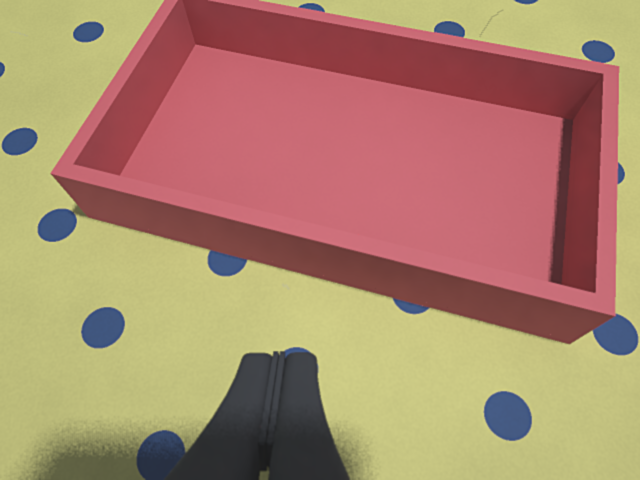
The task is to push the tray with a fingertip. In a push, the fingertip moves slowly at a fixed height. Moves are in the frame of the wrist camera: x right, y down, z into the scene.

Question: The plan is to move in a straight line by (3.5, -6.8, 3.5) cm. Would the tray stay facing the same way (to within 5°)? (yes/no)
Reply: no
